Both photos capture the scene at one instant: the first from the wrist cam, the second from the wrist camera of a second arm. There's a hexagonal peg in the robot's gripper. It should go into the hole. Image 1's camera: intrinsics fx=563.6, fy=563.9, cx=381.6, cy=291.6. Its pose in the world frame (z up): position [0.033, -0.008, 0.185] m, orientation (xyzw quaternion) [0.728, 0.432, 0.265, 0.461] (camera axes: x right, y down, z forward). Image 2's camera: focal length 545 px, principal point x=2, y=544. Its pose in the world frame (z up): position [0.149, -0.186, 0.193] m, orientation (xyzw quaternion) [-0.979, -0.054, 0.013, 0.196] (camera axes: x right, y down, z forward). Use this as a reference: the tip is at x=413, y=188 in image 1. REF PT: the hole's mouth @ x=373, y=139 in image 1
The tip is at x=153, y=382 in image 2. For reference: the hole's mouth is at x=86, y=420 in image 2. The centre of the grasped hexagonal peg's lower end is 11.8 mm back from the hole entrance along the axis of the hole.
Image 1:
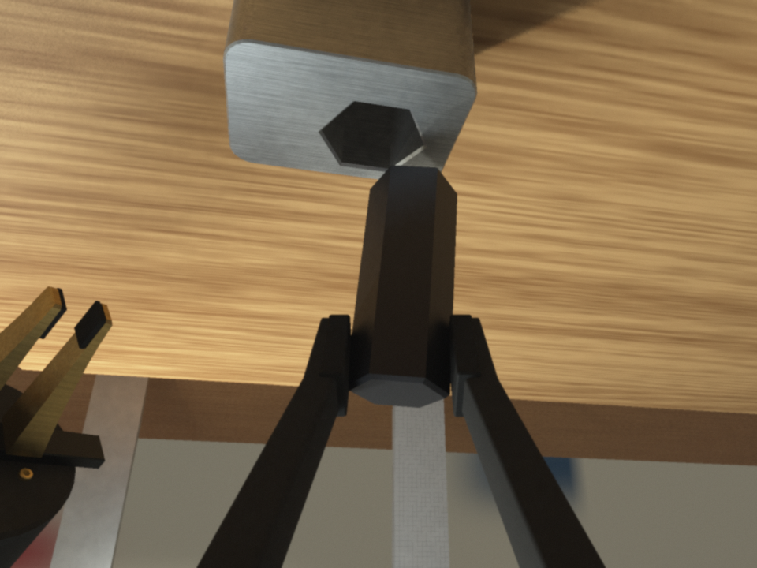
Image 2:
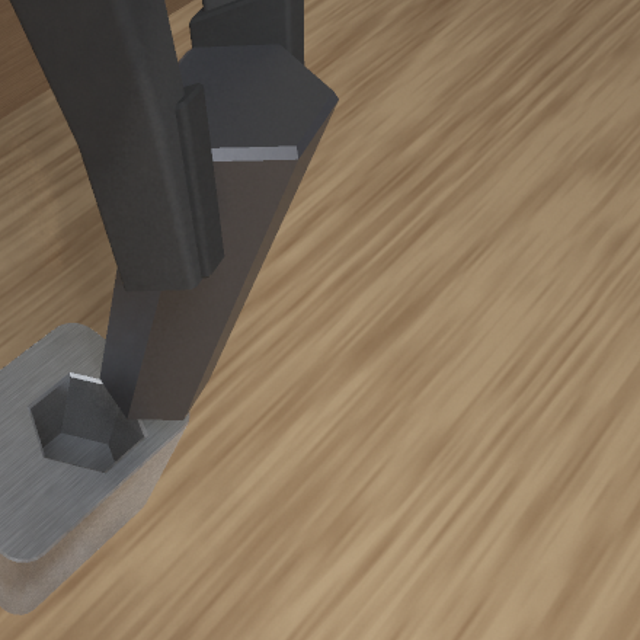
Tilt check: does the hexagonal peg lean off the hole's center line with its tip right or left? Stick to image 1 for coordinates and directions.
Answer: right
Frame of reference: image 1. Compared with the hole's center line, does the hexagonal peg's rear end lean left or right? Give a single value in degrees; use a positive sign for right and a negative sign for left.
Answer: -4
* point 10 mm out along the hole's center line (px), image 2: x=91, y=400
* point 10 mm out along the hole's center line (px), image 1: x=372, y=163
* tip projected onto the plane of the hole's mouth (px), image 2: x=143, y=407
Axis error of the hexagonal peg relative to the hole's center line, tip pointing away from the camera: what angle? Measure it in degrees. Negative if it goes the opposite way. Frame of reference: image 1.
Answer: 1
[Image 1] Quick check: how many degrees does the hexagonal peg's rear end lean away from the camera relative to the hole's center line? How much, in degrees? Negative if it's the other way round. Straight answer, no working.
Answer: -1
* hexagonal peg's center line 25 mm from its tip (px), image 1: x=408, y=249
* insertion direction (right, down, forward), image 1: [0.01, -0.90, 0.43]
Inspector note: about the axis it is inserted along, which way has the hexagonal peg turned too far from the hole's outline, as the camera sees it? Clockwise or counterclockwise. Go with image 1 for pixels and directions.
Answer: counterclockwise
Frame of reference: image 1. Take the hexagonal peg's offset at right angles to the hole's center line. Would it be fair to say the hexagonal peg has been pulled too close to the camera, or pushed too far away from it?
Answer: pushed
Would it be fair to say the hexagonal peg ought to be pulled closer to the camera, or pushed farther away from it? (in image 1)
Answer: pulled
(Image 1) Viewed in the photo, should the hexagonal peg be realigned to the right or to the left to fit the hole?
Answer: Left
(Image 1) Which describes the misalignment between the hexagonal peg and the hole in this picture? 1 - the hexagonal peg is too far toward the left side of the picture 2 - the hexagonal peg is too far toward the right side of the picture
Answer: 2
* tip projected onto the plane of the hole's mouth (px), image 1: x=413, y=161
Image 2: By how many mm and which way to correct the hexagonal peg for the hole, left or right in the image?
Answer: 15.2 mm left
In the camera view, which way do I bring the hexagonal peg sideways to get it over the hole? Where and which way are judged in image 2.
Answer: To the left
